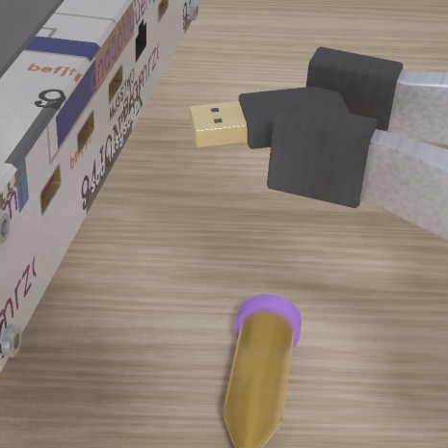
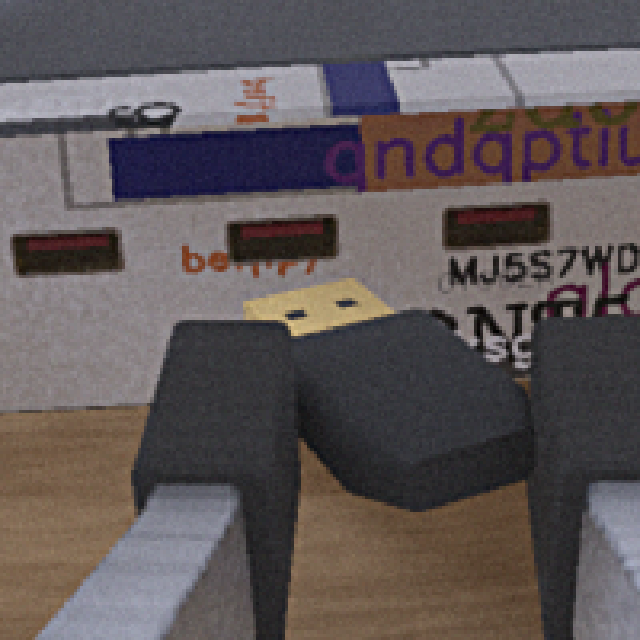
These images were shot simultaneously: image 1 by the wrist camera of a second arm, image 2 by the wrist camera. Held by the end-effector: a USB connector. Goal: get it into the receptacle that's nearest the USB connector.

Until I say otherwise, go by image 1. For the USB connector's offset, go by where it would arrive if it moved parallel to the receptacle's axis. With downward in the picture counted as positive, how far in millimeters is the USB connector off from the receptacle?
-4.3 mm
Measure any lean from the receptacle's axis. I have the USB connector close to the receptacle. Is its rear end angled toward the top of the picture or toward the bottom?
Top
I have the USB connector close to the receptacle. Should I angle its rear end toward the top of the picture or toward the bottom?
Bottom
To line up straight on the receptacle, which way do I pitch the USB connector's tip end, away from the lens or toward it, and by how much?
Away from the lens, 14.7°
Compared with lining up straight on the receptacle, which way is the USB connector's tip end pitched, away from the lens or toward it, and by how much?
Toward the lens, 14.7°
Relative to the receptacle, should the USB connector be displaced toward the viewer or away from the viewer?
Away from the viewer
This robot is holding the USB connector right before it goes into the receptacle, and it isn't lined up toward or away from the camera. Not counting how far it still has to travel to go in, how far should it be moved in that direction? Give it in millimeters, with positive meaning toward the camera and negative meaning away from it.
-1.5 mm
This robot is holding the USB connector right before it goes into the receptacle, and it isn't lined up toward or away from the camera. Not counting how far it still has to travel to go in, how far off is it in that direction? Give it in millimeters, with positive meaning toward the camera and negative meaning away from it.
+1.5 mm
